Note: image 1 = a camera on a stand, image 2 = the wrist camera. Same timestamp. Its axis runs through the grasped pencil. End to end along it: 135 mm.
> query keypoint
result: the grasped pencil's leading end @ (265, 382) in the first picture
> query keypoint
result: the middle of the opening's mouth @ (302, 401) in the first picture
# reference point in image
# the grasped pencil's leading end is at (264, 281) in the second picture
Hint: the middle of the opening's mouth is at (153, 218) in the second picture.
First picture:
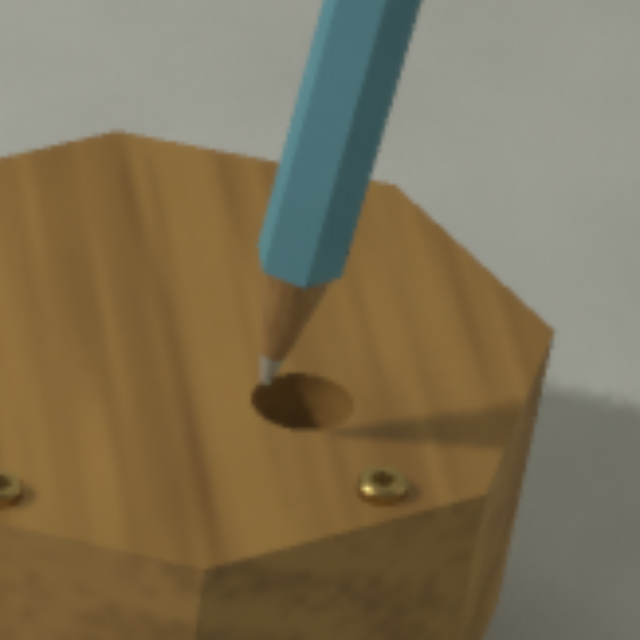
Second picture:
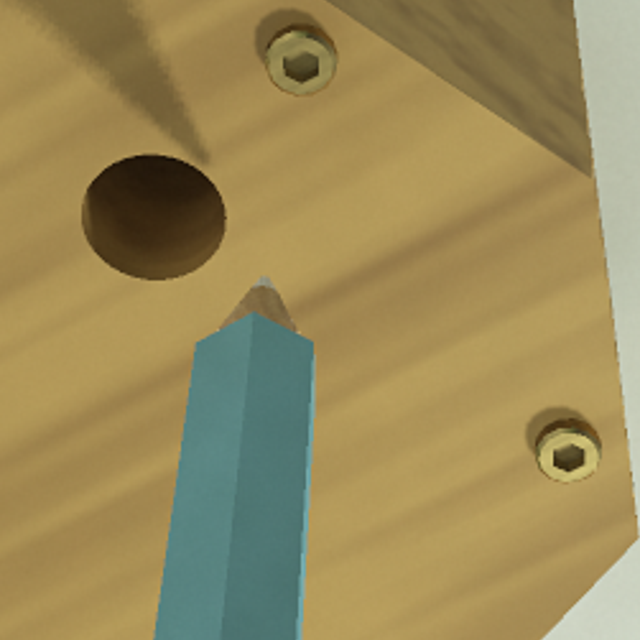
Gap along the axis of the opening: 7.2 mm
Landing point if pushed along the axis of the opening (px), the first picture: (257, 437)
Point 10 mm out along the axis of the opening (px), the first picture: (314, 325)

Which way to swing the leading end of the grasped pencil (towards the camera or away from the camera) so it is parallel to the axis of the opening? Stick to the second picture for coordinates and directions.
Towards
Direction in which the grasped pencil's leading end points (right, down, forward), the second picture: [-0.02, -0.41, 0.91]
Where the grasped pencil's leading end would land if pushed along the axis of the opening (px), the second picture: (268, 235)

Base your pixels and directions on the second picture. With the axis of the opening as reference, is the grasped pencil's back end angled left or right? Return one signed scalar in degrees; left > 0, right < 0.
1
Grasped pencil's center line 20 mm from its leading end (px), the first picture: (308, 228)
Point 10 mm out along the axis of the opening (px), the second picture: (144, 283)
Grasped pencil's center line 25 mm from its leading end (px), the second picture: (250, 431)

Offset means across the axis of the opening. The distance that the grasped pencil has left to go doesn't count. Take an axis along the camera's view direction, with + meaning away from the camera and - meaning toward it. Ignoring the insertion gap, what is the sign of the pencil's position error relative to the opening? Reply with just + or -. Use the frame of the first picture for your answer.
-
